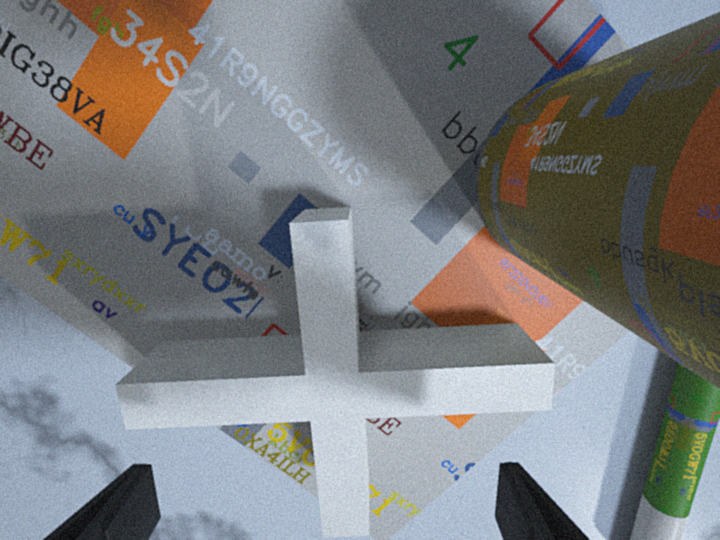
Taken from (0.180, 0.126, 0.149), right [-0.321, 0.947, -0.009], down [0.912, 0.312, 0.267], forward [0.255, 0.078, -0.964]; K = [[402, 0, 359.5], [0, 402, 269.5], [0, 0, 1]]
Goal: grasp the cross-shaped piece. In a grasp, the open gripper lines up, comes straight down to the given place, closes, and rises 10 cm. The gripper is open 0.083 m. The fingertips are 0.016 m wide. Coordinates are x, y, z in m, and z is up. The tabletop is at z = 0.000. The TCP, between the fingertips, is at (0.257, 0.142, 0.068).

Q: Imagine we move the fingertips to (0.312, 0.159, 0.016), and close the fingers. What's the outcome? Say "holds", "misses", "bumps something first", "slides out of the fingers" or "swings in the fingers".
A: holds
